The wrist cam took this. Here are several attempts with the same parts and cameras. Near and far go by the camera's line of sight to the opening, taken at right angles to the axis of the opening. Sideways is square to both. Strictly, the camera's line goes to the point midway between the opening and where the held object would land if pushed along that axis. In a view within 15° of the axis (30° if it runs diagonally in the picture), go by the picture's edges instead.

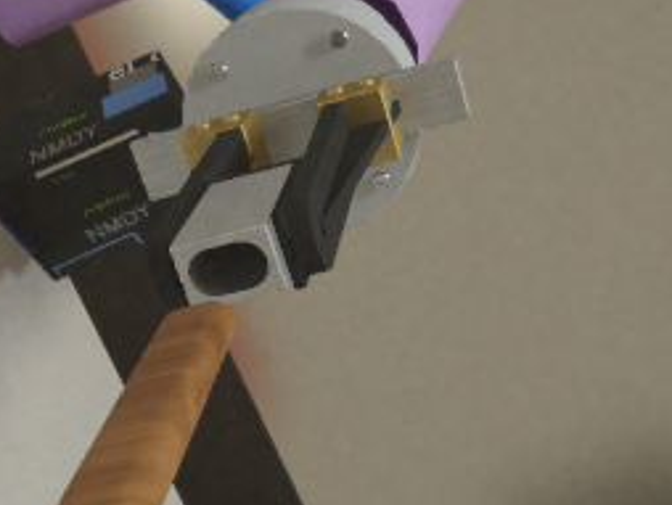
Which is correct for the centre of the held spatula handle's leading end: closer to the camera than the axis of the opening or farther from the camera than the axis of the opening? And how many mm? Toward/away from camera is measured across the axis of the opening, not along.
Closer, 0.6 mm
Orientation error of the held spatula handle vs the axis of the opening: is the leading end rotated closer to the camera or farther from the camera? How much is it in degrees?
0°
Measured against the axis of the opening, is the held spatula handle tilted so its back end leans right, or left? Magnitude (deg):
0°
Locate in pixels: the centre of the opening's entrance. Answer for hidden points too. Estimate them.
(228, 269)
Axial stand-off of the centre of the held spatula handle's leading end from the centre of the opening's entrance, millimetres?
19.4 mm

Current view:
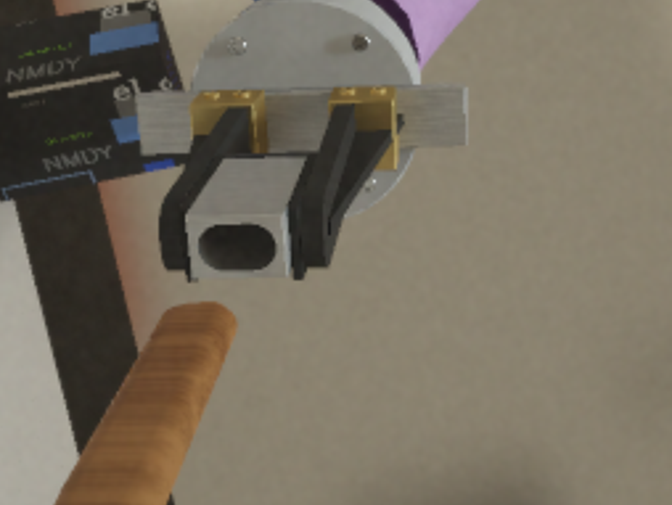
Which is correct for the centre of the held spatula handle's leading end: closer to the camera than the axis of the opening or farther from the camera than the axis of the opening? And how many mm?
0.0 mm
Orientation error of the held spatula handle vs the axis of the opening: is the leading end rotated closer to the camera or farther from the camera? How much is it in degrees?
0°
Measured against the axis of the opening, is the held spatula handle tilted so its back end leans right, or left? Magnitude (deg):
0°
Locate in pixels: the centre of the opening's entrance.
(237, 247)
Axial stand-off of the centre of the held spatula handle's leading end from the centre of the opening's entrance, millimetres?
27.6 mm

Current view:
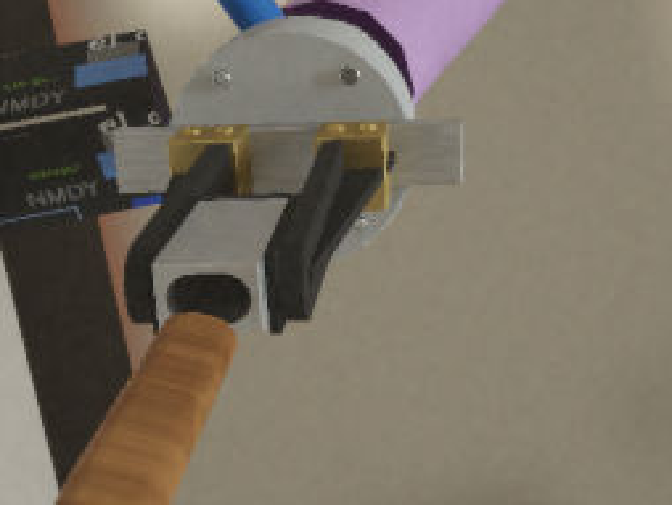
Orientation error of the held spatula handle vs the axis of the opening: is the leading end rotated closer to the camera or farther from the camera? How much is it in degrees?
0°
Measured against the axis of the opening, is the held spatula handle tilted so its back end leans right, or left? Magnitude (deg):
0°
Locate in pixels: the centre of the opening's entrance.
(208, 299)
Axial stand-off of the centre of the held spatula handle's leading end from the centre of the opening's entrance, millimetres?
10.3 mm

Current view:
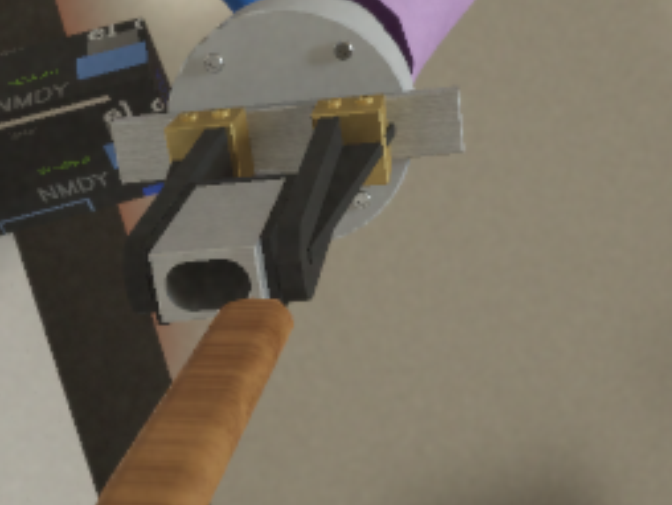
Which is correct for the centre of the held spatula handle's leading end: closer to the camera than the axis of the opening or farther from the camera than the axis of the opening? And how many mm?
Closer, 5.5 mm
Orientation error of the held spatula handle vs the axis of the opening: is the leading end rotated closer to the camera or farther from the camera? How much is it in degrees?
Closer, 3°
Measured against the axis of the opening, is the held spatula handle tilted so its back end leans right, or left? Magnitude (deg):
Left, 4°
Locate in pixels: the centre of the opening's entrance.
(207, 285)
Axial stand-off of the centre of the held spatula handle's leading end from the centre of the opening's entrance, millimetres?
11.0 mm

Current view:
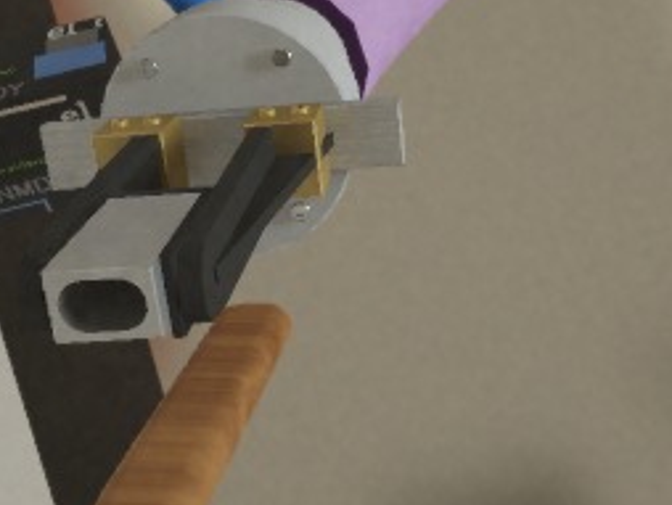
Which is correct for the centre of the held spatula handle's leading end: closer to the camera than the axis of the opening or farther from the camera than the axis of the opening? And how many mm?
Closer, 13.0 mm
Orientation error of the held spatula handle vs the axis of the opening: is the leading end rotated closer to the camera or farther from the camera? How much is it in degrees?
Closer, 3°
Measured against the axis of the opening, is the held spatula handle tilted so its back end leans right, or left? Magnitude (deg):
Left, 4°
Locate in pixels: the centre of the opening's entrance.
(102, 306)
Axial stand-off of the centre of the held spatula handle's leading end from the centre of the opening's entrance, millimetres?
2.4 mm

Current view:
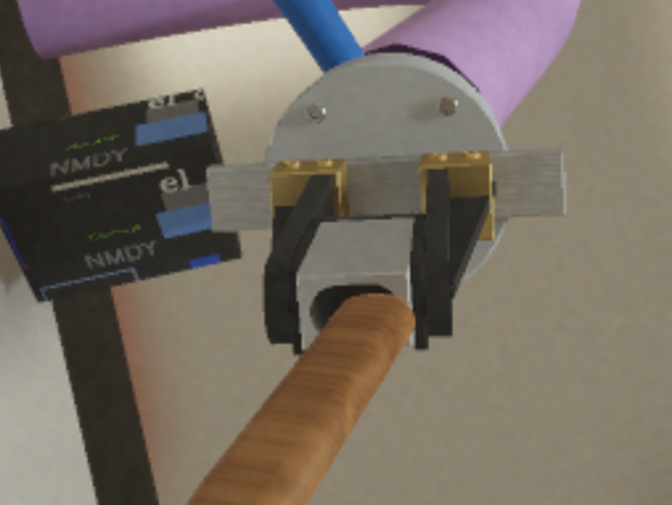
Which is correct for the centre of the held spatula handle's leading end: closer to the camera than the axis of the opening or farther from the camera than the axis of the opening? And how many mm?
Closer, 4.5 mm
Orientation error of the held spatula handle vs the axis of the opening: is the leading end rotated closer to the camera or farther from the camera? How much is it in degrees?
Closer, 12°
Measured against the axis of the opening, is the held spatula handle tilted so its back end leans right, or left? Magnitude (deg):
Left, 13°
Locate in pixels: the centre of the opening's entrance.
(354, 312)
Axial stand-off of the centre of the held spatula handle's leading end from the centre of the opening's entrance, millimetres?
6.8 mm

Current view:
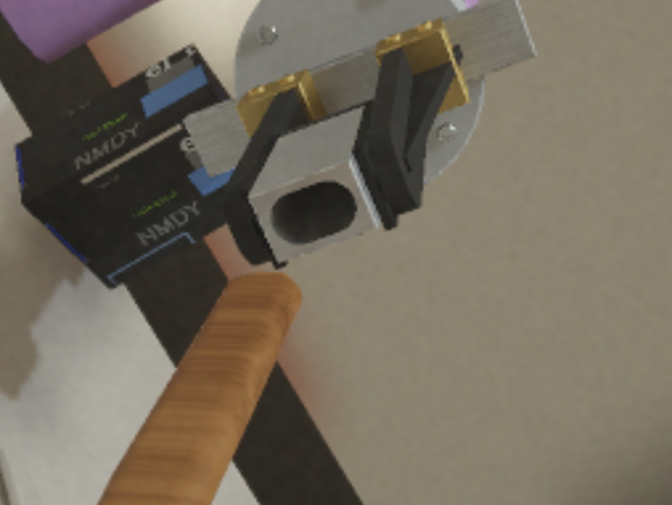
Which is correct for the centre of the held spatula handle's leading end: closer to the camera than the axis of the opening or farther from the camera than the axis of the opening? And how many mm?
Farther, 8.8 mm
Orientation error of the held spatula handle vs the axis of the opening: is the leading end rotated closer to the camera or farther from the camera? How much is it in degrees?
Closer, 6°
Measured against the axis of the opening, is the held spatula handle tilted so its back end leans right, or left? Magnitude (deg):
Left, 4°
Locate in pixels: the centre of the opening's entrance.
(313, 213)
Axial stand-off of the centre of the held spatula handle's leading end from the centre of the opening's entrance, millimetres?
11.8 mm
